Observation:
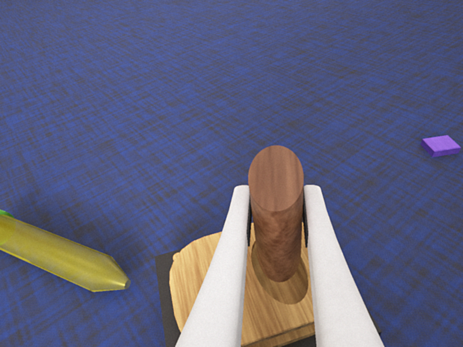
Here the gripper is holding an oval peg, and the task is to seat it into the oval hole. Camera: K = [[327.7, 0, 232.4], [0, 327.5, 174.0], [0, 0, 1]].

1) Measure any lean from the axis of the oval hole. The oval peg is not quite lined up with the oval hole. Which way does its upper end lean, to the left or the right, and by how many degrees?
To the left, 1.7°
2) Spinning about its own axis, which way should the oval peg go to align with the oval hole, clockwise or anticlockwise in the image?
It should go anticlockwise.
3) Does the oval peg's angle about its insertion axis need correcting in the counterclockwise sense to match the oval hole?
Yes.
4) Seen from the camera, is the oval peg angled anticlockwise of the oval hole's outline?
No
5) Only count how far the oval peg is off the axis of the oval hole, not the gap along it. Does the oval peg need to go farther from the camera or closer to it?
Closer to the camera, by 5.0 mm.
